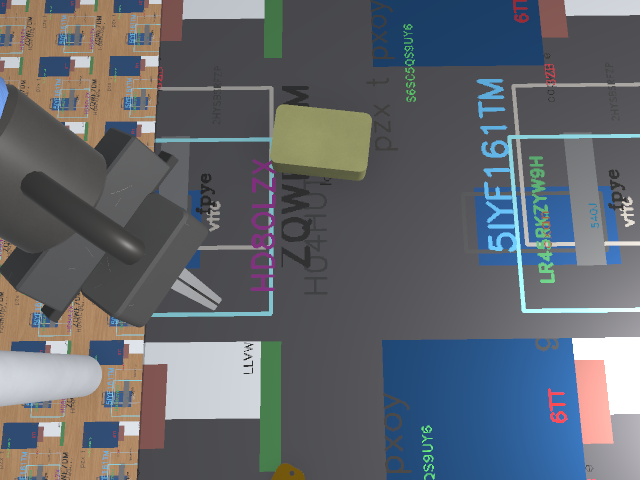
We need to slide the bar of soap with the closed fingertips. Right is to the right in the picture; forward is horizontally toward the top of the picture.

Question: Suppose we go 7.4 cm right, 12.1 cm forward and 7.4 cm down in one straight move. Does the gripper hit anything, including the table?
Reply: Yes
